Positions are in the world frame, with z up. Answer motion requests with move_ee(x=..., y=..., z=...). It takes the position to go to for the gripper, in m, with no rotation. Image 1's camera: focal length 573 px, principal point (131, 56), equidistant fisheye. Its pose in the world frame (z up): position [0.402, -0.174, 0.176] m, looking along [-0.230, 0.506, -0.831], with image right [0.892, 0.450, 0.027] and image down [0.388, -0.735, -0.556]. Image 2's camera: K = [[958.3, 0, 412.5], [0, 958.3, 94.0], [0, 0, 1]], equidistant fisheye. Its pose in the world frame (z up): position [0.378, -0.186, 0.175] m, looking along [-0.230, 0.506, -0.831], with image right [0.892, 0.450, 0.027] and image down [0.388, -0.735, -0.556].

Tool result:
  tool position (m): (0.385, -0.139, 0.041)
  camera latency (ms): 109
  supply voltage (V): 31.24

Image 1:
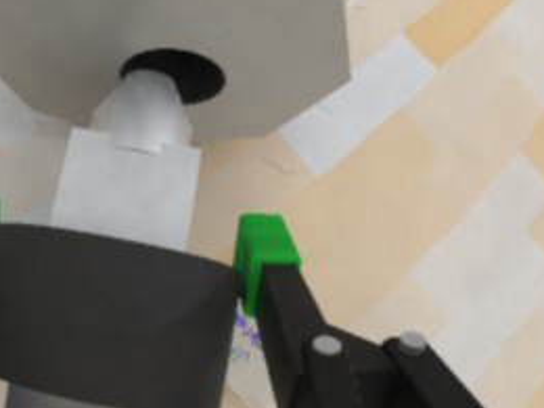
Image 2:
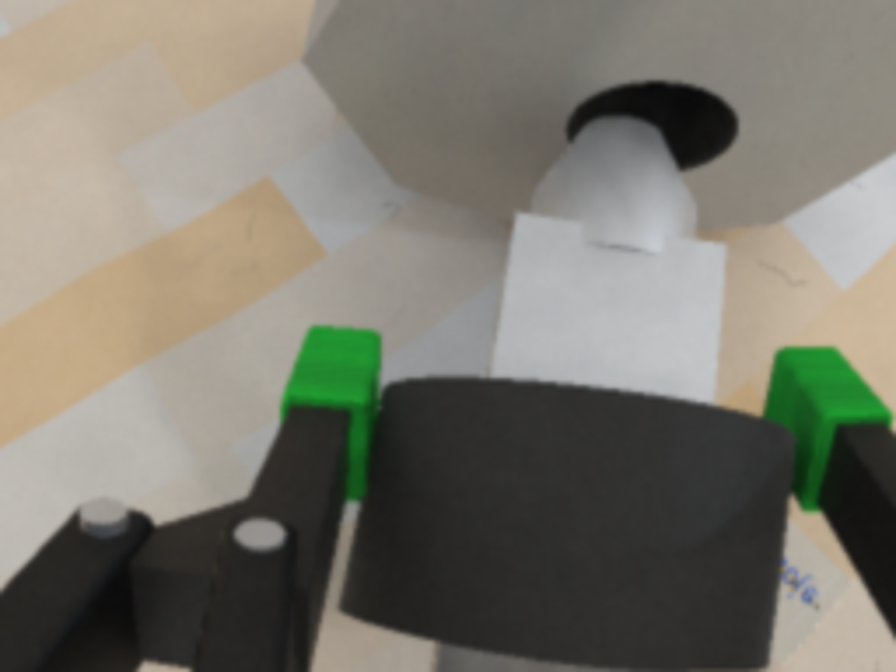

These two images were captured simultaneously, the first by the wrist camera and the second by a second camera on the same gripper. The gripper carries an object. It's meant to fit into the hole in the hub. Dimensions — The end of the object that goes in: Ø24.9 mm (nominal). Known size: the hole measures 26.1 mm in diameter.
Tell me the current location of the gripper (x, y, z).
(0.385, -0.139, 0.041)
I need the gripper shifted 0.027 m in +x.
move_ee(x=0.412, y=-0.139, z=0.041)
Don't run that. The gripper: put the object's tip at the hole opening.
move_ee(x=0.389, y=-0.134, z=0.038)
